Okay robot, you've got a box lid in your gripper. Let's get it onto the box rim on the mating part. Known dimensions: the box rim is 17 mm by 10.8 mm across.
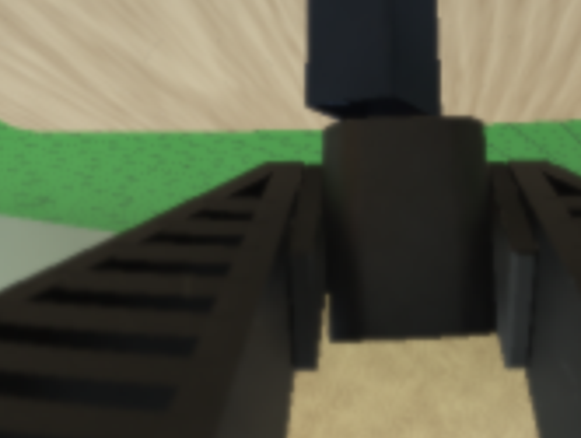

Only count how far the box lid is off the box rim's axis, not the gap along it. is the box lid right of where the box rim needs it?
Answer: yes

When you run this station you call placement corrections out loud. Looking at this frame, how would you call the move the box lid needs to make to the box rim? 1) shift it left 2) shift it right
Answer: 1
